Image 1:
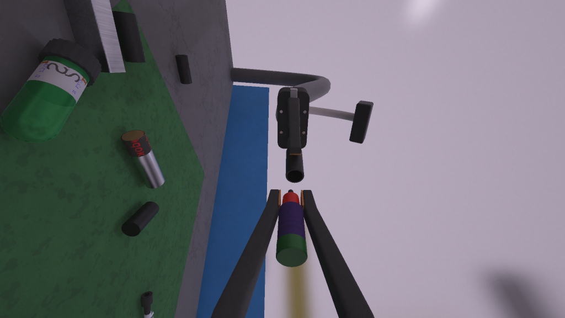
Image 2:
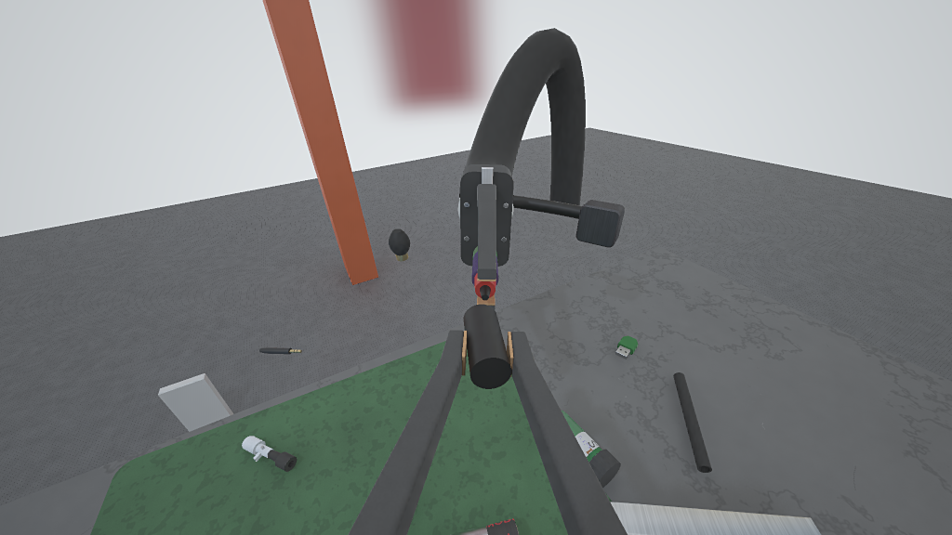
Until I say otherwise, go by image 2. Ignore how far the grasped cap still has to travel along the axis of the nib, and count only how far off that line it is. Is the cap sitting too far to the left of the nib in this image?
Yes
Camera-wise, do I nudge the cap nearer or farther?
farther
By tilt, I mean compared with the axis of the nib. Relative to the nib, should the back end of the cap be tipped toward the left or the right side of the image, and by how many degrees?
Toward the left side, 7 degrees
